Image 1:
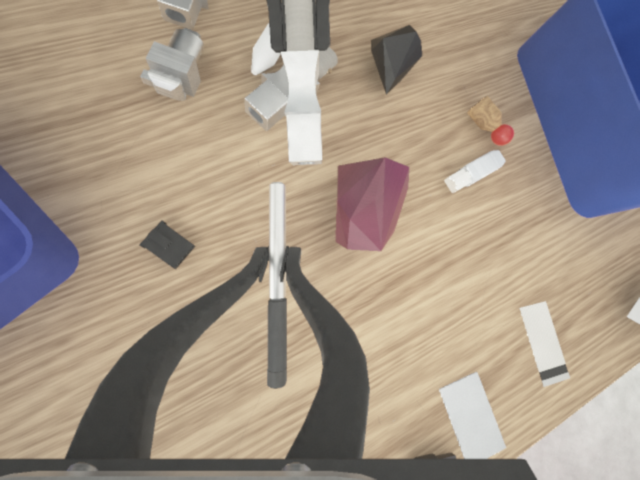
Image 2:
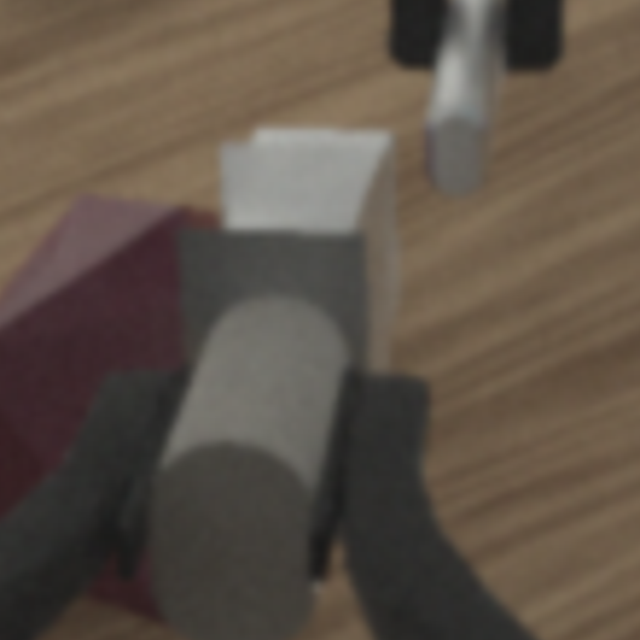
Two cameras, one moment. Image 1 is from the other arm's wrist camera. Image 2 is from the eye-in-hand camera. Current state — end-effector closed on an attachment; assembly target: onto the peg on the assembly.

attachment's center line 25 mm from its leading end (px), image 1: (303, 111)
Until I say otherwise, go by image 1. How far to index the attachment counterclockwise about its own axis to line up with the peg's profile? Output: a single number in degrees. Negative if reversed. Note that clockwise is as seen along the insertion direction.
0.1
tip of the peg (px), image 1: (277, 183)
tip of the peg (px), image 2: (457, 156)
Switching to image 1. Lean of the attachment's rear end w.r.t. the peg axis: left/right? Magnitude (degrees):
3.3° left
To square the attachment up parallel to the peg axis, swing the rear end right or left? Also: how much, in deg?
3.3° right
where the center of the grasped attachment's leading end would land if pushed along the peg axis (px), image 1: (306, 184)
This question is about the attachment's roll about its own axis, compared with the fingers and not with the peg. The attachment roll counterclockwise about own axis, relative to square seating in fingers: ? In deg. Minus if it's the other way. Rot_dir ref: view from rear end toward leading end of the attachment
0.0
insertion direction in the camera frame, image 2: [0.06, -0.53, 0.84]
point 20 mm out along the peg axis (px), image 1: (277, 143)
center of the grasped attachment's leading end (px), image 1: (306, 163)
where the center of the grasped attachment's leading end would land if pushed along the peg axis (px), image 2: (339, 173)
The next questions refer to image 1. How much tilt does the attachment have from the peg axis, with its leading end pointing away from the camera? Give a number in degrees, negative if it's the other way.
9.6
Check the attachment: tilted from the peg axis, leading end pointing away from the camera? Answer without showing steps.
yes
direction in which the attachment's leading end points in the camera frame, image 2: [0.01, -0.38, 0.92]
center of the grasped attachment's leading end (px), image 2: (326, 219)
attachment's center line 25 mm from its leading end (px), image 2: (303, 302)
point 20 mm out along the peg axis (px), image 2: (443, 242)
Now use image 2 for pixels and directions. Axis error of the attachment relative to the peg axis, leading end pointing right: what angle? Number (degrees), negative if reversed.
-0.3
